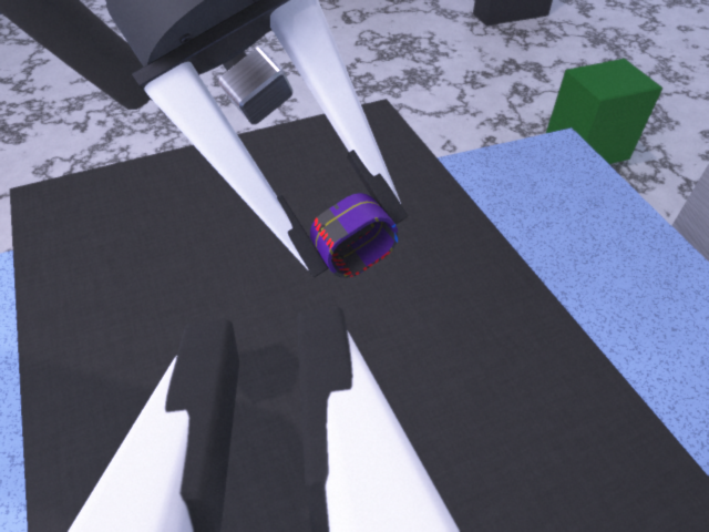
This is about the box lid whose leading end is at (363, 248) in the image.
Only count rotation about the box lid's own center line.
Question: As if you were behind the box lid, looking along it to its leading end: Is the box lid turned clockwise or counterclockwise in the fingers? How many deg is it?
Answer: clockwise, 2.5 degrees
